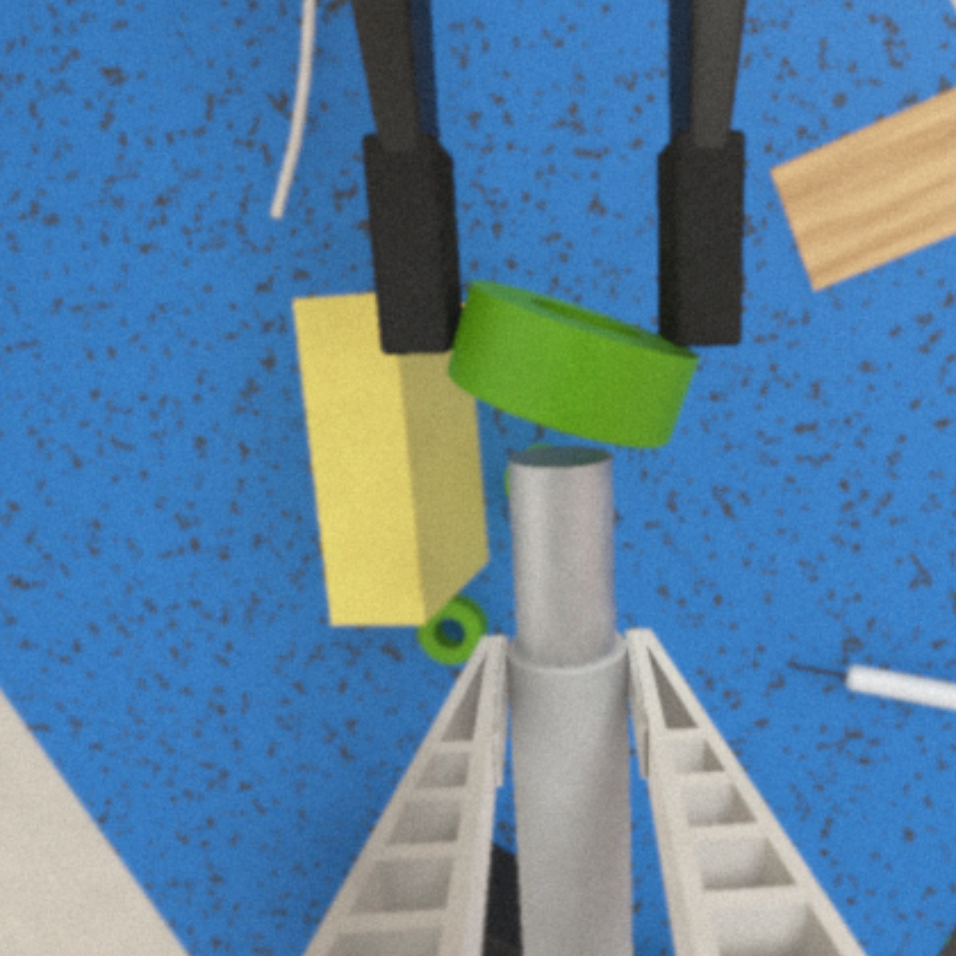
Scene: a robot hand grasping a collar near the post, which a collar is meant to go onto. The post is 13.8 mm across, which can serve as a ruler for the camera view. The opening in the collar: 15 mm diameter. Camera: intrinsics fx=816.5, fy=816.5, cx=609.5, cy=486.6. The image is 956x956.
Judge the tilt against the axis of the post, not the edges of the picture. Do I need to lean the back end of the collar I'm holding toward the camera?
No.
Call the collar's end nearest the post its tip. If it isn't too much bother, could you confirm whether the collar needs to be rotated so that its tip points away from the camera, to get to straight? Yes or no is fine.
No
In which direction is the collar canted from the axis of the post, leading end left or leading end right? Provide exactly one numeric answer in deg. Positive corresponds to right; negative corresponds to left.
-19
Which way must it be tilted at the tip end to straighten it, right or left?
right
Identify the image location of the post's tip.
(560, 456)
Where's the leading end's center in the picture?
(560, 404)
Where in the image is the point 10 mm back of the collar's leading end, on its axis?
(583, 330)
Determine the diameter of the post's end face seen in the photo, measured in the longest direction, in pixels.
104 px
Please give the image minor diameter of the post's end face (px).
22 px
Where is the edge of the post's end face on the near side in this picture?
(560, 468)
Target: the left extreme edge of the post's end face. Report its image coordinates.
(507, 458)
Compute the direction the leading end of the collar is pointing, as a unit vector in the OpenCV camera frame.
[-0.31, 0.91, 0.27]
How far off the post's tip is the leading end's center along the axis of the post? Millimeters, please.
7 mm
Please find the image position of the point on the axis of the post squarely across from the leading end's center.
(558, 405)
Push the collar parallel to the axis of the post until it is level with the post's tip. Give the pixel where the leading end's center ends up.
(561, 455)
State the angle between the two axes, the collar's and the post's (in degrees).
19 degrees
